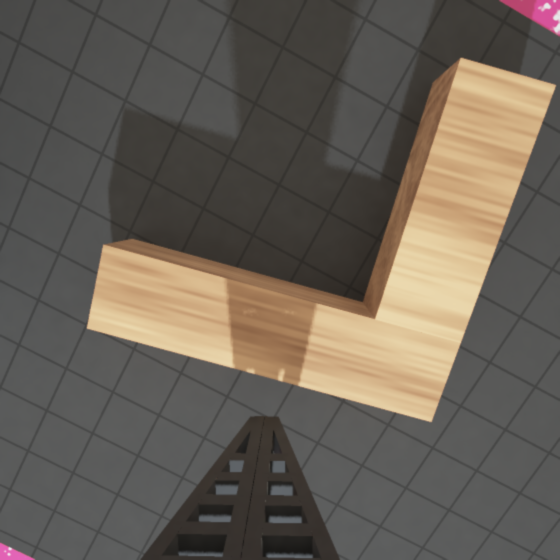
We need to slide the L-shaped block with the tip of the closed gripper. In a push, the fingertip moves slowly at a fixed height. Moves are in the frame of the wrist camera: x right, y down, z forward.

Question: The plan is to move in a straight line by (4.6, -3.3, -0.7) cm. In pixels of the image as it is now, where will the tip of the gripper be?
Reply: (403, 330)

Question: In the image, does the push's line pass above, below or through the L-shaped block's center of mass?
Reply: Below it

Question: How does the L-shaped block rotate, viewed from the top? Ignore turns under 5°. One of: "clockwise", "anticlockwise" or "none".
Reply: anticlockwise
